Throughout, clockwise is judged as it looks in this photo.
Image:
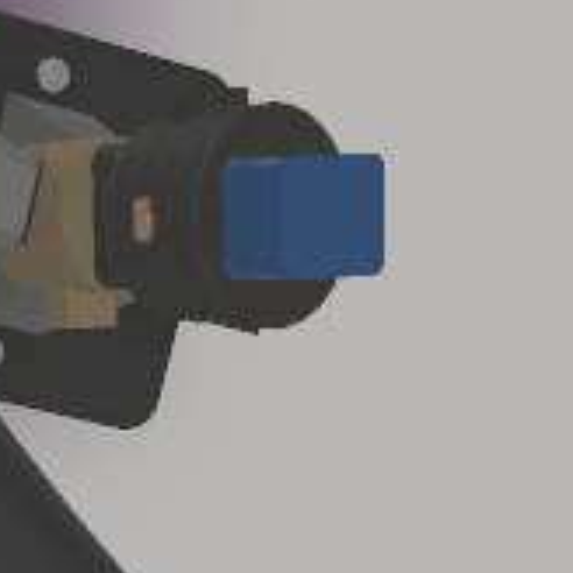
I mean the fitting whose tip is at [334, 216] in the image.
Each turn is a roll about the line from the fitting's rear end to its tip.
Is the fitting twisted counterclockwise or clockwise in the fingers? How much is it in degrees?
16° counterclockwise
